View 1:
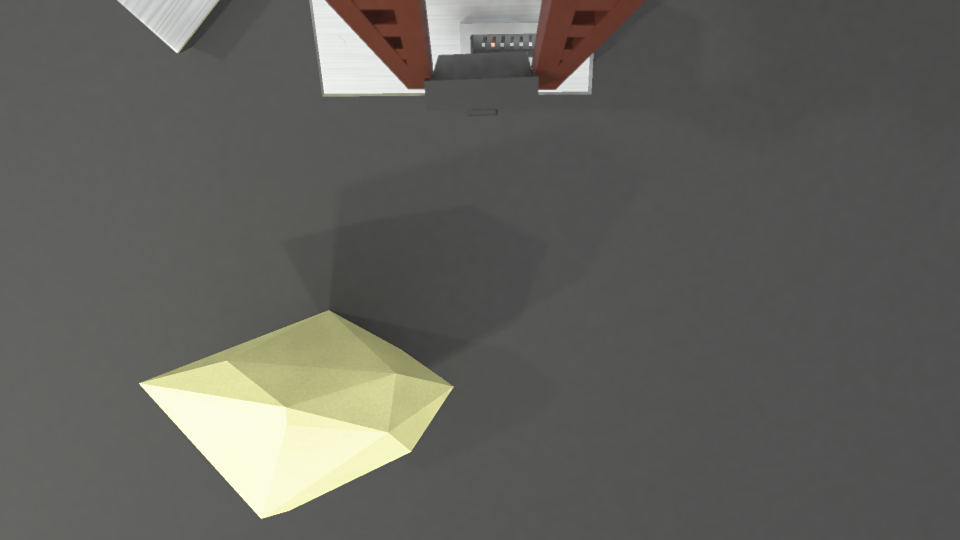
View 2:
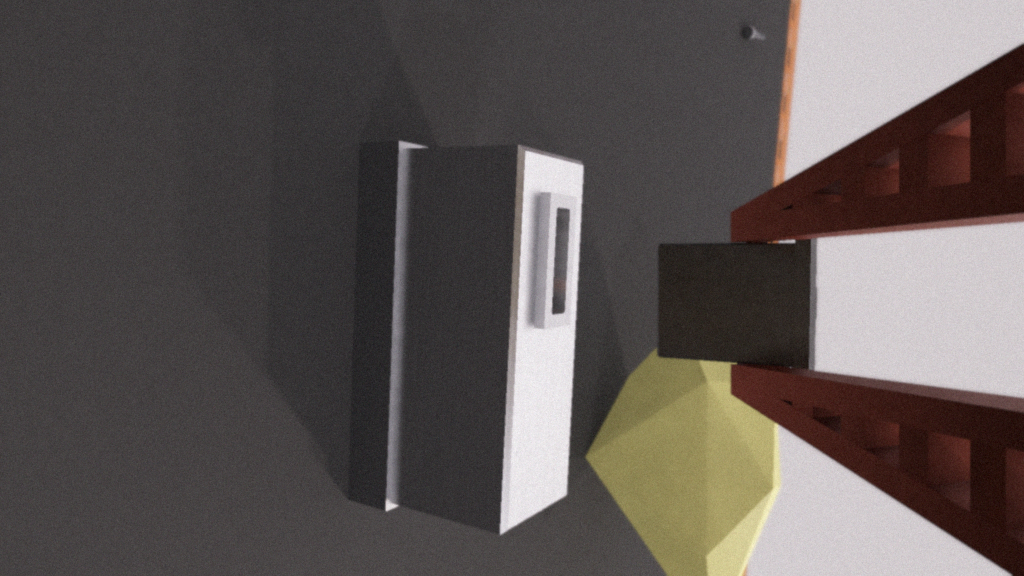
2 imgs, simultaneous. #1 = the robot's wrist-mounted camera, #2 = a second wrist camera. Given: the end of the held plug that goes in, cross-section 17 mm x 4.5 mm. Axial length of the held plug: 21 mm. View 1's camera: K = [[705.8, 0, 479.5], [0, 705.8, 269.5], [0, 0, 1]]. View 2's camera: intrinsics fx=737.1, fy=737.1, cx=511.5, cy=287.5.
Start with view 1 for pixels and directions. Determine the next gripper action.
Tilt the held plug's tail end 2.8 degrees left, pivoting on its leading end. Shift the held plug 0.49 cm right. Then slide it straight in.
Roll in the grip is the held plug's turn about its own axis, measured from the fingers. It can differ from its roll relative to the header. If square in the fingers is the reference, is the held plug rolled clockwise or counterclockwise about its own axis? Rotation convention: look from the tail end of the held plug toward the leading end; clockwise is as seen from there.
counterclockwise
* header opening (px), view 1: (511, 45)
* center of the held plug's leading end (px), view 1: (483, 64)
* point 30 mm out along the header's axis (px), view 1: (507, 80)
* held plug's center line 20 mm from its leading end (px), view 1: (481, 91)
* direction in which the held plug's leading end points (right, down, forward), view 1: [0.01, -0.48, 0.88]
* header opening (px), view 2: (561, 261)
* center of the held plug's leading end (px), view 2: (661, 299)
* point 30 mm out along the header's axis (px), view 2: (748, 272)
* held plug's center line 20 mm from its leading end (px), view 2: (802, 304)
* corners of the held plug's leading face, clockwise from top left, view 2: (657, 243), (667, 243), (666, 354), (656, 357)
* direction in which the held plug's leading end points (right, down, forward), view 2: [-0.86, -0.02, 0.52]
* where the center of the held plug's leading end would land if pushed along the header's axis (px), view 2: (559, 291)
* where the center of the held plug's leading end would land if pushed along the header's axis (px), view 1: (488, 46)
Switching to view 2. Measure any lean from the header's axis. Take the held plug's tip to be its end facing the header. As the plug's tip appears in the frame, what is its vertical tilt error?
Tip tilted down
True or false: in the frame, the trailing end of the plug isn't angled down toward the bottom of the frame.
True
